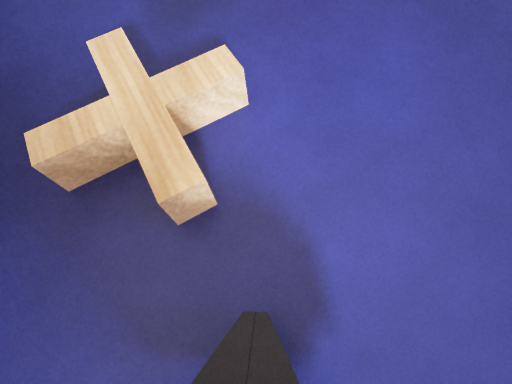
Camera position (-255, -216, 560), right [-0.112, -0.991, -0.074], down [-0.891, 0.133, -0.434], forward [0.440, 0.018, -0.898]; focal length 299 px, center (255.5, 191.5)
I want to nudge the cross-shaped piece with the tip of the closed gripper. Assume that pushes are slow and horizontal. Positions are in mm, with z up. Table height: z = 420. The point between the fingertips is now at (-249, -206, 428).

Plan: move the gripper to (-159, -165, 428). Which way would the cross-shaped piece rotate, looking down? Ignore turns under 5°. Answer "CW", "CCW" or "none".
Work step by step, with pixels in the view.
The push goes from (256, 322) to (162, 152).
In the view, it goes mostly up.
The center of mass is at (147, 117). Projected to the push's height, it's at (151, 124).
The push's line passes through the center of mass.
Pushing up, through the center of mass, slides it with almost no turn.
Answer: none

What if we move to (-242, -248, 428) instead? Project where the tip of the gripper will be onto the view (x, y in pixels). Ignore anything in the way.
(352, 291)
